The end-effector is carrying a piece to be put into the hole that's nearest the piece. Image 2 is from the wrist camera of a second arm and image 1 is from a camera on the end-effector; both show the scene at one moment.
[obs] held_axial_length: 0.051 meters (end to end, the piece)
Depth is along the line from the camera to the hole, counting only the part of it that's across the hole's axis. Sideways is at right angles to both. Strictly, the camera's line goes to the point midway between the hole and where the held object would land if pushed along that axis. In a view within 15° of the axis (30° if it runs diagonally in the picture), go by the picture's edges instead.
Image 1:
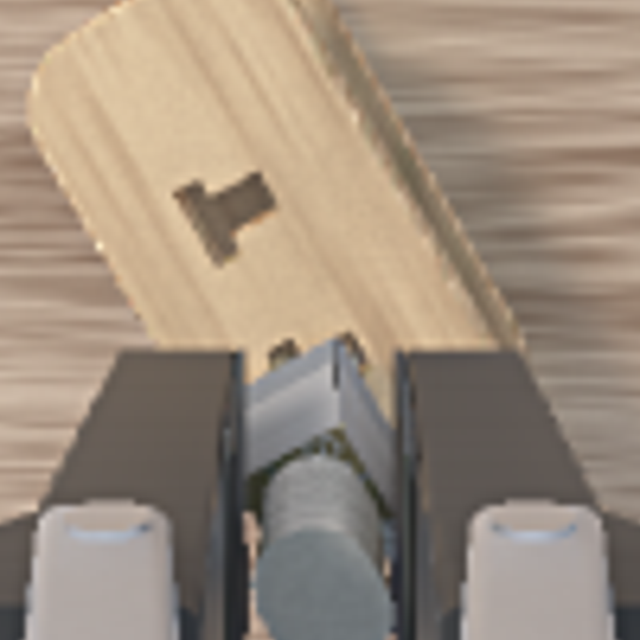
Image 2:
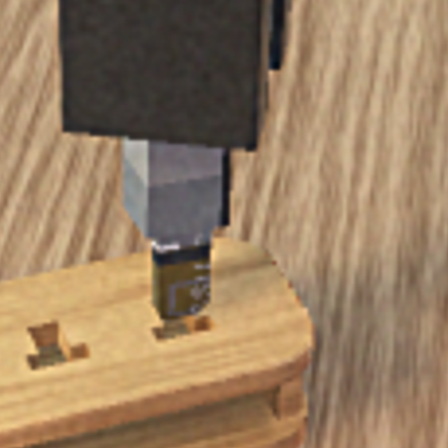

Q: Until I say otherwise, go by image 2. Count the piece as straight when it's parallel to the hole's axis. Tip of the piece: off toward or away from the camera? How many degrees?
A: Toward, 7.8°
